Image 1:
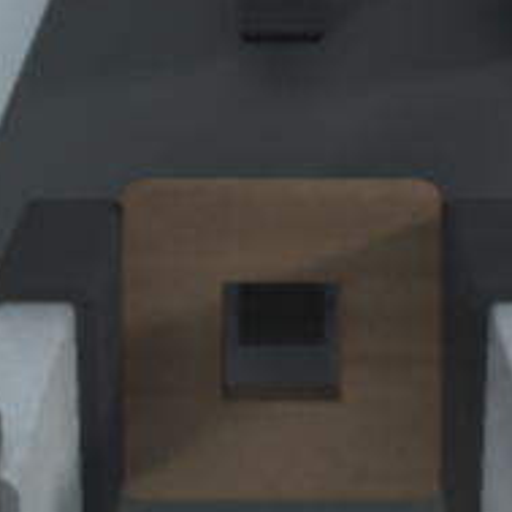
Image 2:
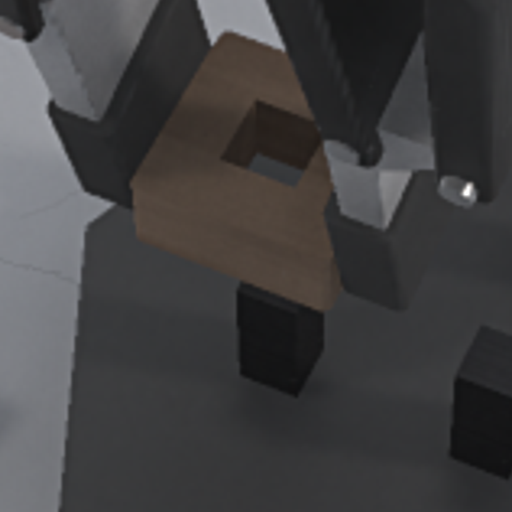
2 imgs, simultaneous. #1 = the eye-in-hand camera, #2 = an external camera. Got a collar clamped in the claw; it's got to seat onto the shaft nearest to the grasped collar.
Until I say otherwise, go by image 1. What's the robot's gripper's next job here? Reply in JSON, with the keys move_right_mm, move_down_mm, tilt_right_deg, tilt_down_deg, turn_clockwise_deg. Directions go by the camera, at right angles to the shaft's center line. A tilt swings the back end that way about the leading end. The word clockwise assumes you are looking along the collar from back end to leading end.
{"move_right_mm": 0.0, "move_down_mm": -0.7, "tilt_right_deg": 0, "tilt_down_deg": 0, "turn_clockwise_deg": 0}
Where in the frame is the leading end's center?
(281,328)
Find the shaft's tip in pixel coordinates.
(281,303)
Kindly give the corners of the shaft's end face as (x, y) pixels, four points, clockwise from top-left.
(238,259), (324,259), (324,346), (238,346)
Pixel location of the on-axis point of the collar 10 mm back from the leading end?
(281,339)
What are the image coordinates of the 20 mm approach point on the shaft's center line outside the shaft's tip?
(281,321)
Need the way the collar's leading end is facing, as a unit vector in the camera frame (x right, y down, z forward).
[0.00, -0.05, 1.00]
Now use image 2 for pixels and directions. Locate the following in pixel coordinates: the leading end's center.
(275,197)
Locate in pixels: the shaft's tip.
(279,277)
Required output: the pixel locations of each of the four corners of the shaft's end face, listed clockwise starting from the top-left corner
(264,241), (323,263), (295,314), (235,290)
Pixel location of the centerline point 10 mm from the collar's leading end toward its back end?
(275,152)
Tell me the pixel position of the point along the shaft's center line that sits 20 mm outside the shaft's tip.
(278,194)
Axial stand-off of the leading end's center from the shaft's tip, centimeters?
2.02 cm
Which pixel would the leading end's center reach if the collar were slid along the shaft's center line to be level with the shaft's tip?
(277,280)
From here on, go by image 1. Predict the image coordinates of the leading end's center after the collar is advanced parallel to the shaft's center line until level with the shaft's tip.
(281,309)
